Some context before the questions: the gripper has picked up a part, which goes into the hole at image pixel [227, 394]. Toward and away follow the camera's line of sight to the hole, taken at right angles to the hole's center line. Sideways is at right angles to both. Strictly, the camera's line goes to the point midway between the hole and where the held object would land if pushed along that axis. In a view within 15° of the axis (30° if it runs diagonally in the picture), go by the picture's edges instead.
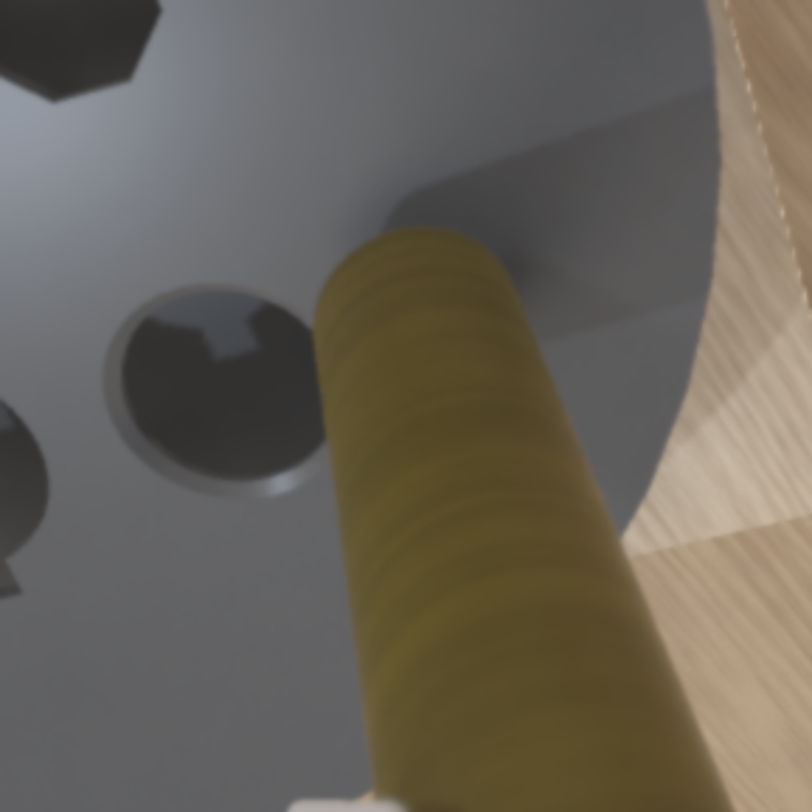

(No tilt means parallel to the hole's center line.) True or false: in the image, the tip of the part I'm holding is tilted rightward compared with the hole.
False
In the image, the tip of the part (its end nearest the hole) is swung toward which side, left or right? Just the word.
left
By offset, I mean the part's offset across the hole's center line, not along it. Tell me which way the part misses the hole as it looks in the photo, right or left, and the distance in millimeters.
Right, 17.5 millimeters
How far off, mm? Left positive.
-17.5 mm
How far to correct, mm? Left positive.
17.5 mm
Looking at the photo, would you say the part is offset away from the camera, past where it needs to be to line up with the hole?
No
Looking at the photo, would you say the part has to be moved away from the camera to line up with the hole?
Yes
